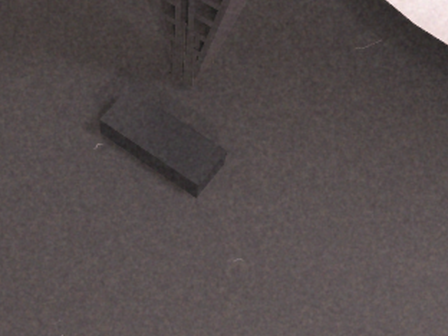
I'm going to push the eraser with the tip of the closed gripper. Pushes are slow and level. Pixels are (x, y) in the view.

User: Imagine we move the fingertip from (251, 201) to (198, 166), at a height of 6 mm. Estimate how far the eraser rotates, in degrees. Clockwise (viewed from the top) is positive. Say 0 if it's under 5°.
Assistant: 0
